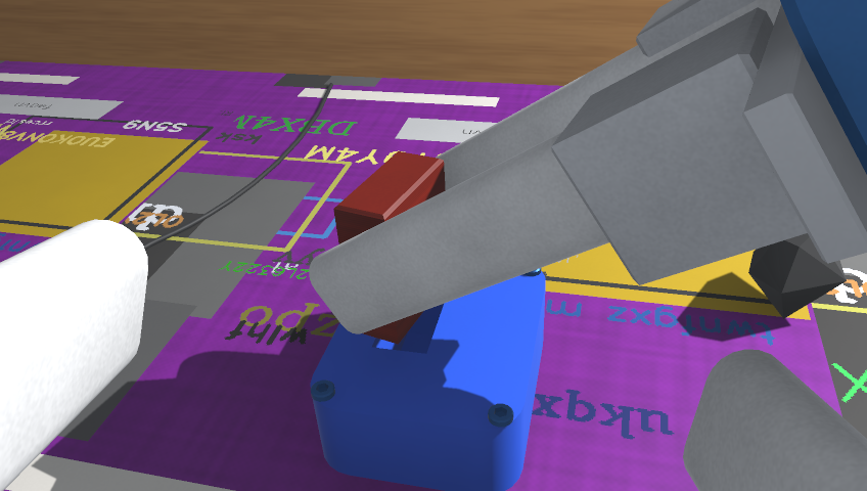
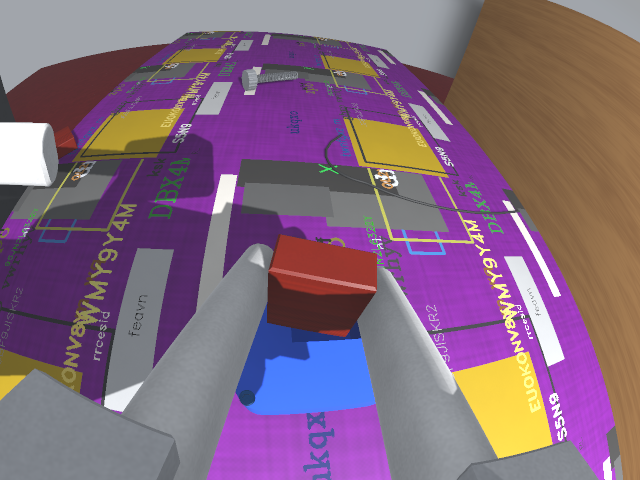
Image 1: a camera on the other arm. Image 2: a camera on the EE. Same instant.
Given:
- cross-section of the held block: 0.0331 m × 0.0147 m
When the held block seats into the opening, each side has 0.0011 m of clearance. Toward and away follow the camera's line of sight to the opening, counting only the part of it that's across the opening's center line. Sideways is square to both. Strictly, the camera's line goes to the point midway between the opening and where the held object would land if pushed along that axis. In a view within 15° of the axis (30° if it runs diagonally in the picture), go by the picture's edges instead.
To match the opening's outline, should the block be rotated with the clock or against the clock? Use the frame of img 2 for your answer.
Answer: against
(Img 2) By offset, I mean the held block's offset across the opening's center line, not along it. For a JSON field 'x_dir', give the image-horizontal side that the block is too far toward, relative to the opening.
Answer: left
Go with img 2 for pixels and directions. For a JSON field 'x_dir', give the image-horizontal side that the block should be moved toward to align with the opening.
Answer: right
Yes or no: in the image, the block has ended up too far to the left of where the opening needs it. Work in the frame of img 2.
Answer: Yes
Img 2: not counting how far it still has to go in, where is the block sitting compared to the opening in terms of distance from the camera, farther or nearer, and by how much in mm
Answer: nearer, 5.6 mm
